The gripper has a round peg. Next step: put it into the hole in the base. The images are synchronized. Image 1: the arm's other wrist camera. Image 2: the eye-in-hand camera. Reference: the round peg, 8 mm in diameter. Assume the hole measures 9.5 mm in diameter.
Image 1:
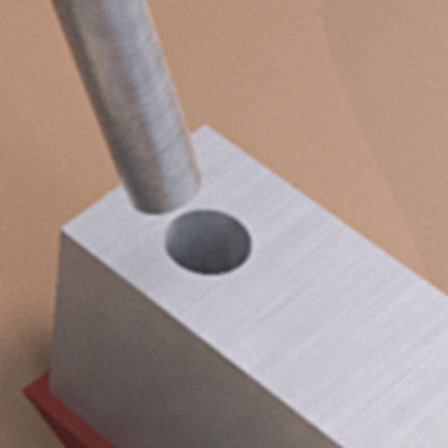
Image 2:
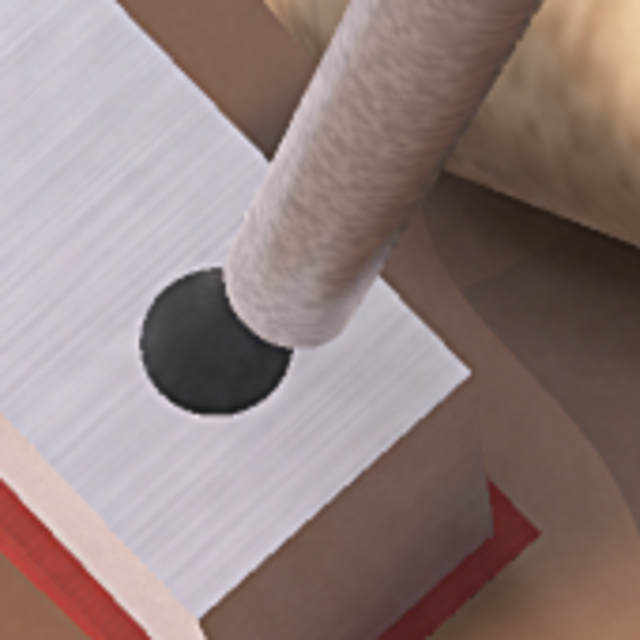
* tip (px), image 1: (163, 184)
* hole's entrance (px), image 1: (207, 242)
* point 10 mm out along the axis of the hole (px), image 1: (220, 172)
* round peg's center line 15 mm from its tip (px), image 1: (125, 77)
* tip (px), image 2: (291, 282)
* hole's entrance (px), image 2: (216, 342)
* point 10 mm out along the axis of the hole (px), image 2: (192, 271)
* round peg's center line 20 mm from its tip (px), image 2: (379, 122)
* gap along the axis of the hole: 0.0084 m
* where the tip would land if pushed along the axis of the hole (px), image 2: (307, 342)
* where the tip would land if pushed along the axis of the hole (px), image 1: (155, 242)

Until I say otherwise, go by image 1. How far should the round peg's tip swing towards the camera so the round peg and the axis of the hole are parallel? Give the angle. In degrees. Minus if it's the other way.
5

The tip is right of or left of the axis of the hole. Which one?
left

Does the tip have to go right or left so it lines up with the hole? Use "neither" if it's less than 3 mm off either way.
right

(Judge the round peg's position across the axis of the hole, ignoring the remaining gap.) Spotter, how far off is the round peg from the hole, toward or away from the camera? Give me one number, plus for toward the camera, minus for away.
+1.0 mm

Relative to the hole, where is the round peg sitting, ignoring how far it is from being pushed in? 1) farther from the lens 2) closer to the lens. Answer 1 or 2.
2
